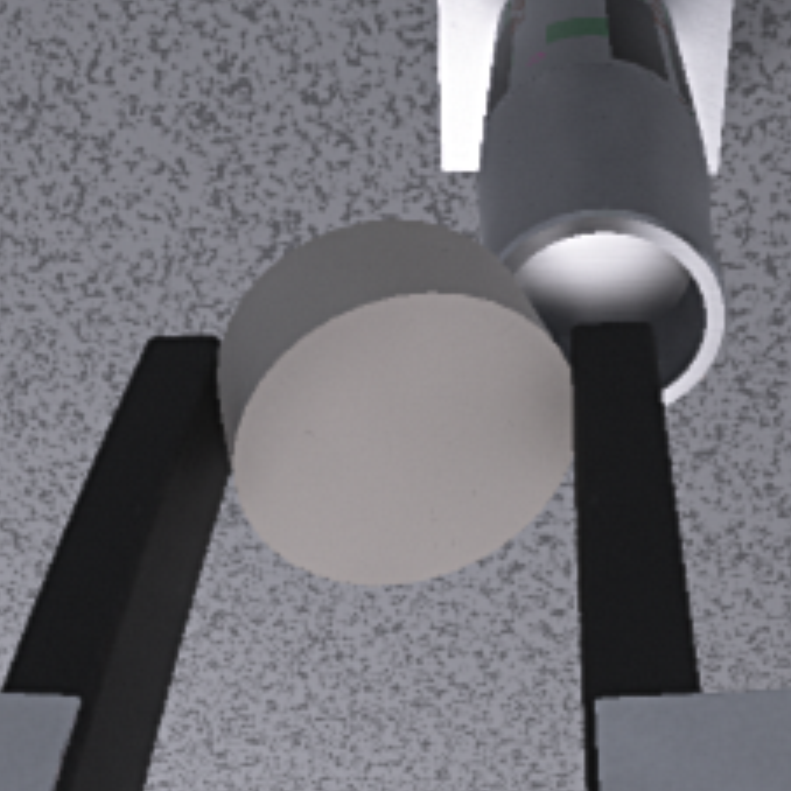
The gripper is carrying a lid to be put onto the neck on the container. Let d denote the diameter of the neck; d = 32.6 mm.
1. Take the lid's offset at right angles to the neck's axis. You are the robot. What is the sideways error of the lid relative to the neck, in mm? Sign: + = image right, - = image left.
-26.8 mm
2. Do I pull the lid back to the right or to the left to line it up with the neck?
right
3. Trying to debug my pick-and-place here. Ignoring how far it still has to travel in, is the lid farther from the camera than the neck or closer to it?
Closer
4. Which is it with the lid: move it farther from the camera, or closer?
Move it farther from the camera, 2.3 mm.
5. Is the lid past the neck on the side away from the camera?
No
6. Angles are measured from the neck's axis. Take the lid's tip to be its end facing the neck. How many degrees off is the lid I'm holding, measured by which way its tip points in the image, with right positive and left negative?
-19°
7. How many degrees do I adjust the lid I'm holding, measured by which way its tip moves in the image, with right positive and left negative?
19°
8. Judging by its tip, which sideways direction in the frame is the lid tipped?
Left
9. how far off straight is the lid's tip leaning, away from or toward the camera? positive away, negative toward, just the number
+3°
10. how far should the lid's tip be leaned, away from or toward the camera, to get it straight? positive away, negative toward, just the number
-3°
